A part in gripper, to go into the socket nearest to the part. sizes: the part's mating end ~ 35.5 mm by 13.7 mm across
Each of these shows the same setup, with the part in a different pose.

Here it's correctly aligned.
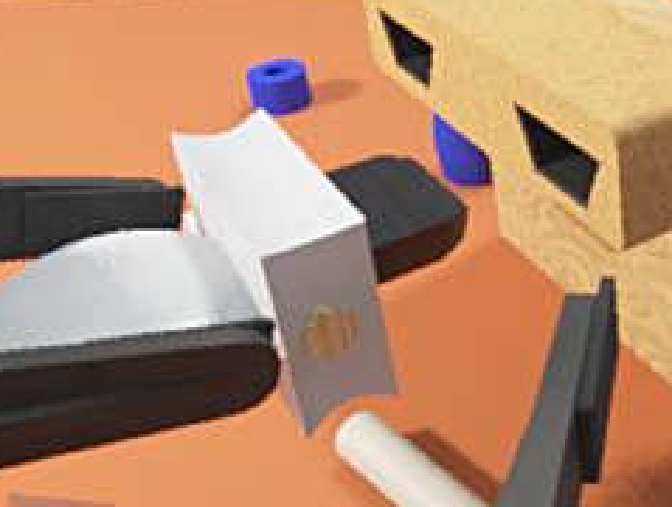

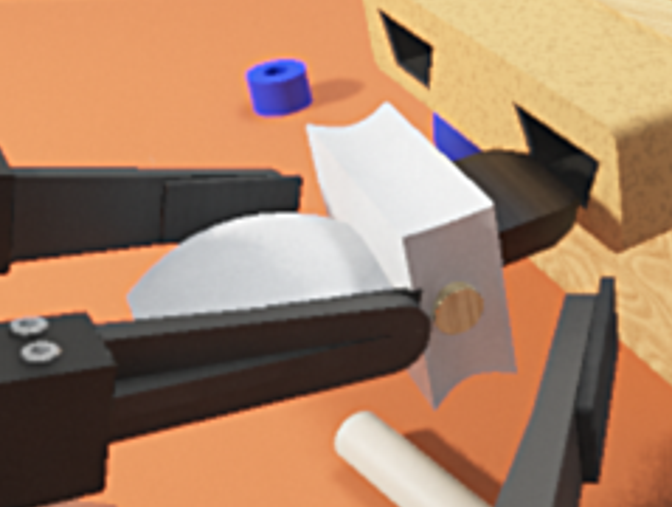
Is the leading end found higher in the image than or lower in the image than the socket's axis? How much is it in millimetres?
7 mm lower

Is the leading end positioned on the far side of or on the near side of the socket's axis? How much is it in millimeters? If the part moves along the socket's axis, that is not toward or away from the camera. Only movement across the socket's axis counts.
2 mm to the near side
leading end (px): (554, 193)

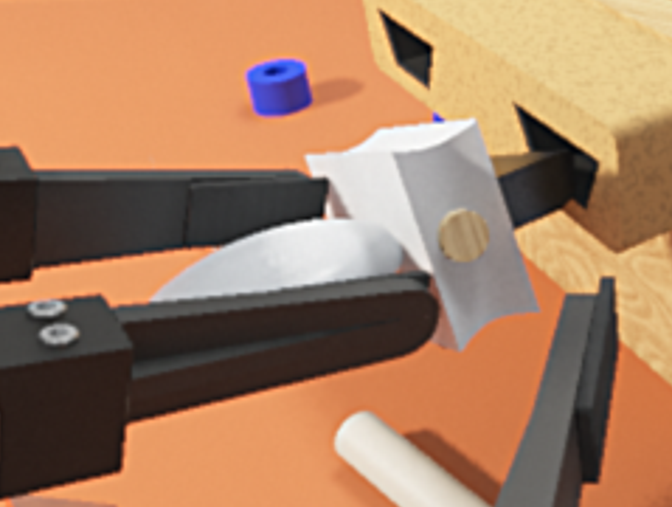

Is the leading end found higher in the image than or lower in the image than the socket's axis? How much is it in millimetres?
3 mm lower

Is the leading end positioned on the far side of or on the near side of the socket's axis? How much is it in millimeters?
1 mm to the far side
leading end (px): (552, 173)

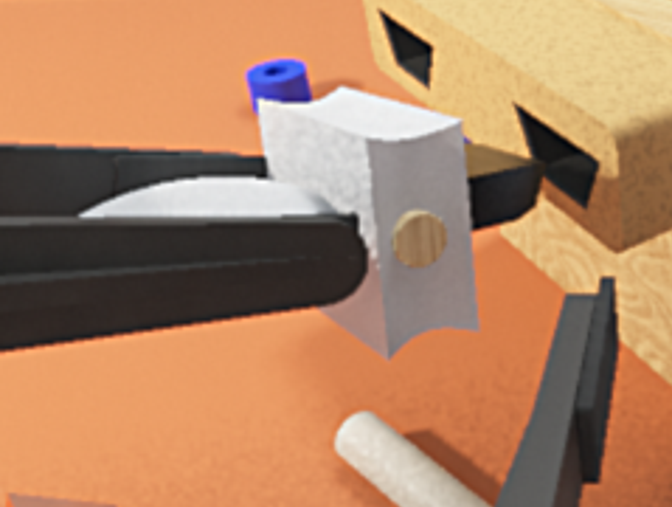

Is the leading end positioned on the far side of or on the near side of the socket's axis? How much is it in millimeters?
6 mm to the near side
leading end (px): (515, 176)

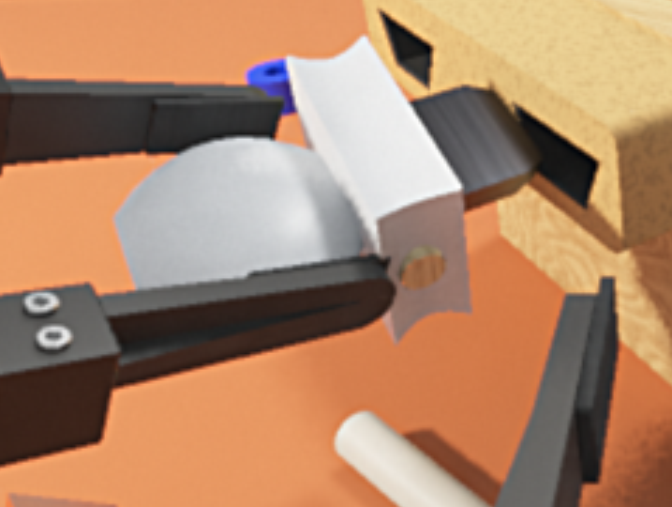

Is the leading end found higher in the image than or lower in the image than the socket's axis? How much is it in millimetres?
8 mm higher

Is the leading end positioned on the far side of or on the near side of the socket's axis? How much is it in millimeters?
14 mm to the far side
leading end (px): (519, 138)

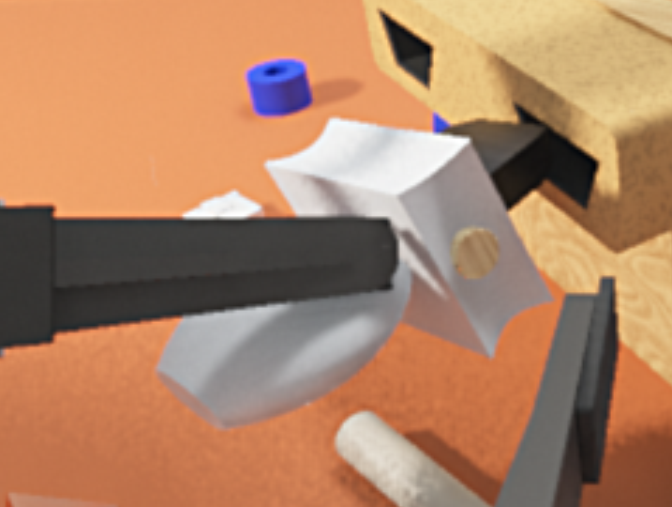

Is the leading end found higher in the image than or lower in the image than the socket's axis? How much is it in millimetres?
7 mm higher

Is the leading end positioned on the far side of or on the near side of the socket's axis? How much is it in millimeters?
4 mm to the far side
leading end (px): (521, 140)

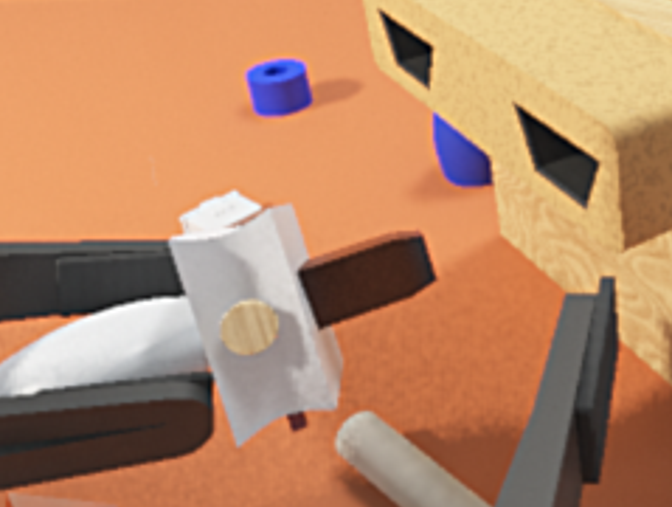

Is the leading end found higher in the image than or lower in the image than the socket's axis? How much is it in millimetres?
10 mm lower

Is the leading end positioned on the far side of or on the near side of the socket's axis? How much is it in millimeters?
12 mm to the far side
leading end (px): (428, 254)
